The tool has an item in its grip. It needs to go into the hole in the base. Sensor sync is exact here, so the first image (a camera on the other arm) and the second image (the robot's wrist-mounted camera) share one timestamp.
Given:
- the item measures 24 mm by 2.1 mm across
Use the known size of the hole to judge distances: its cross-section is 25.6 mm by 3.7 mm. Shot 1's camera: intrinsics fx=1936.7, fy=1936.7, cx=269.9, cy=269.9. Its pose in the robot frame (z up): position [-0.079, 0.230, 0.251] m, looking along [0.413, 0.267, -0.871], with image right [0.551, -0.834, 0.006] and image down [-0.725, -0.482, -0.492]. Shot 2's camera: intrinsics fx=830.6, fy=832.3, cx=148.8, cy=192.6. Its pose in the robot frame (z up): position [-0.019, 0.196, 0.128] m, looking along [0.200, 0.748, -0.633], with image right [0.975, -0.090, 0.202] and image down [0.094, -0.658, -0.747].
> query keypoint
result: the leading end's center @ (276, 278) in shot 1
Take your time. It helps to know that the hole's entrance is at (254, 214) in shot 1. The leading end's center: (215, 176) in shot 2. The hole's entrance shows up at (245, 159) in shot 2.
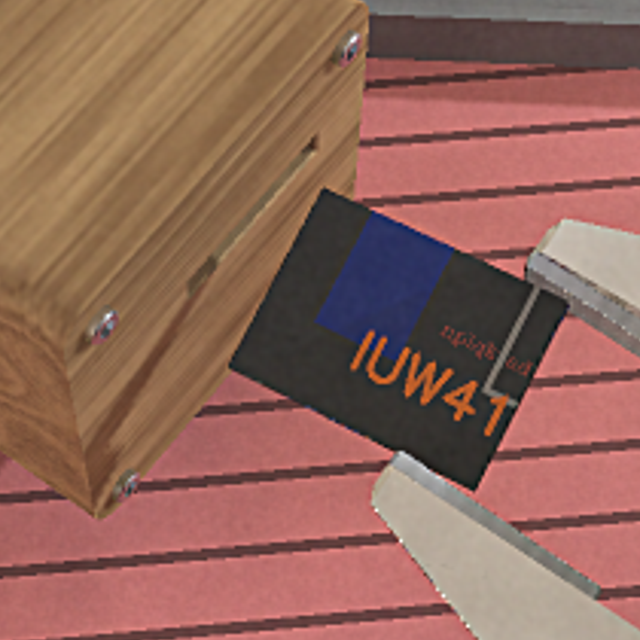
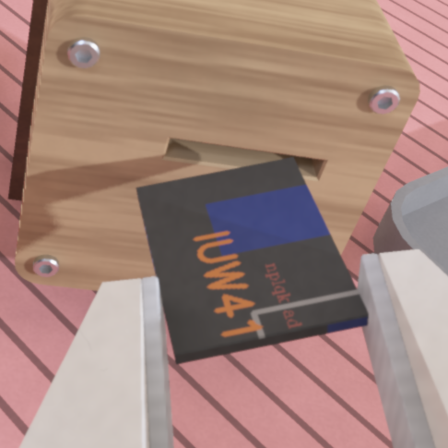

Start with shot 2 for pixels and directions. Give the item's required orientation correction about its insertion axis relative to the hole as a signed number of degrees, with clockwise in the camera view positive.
18°
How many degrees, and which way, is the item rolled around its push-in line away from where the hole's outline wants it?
18° counterclockwise.
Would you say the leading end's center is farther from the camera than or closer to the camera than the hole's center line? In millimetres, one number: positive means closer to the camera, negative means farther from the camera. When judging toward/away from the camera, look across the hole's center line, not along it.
4
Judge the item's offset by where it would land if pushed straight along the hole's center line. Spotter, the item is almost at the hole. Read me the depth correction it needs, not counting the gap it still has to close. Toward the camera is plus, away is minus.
-4 mm
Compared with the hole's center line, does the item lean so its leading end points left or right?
Left
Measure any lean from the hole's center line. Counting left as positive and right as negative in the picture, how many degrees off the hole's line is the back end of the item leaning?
-7°
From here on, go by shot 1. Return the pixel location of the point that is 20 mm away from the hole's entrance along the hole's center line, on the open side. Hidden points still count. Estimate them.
(390, 301)
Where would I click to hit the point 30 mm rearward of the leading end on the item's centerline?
(506, 388)
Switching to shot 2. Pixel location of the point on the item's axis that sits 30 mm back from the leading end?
(268, 327)
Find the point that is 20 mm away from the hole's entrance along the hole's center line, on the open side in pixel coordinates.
(263, 247)
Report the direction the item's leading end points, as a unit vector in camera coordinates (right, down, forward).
[-0.16, -0.63, 0.76]
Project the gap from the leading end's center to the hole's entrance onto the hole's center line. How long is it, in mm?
8 mm
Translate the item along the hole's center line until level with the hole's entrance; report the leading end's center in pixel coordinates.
(210, 144)
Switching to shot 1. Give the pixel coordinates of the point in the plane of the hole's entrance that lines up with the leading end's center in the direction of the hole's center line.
(222, 242)
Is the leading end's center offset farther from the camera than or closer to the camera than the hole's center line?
Closer
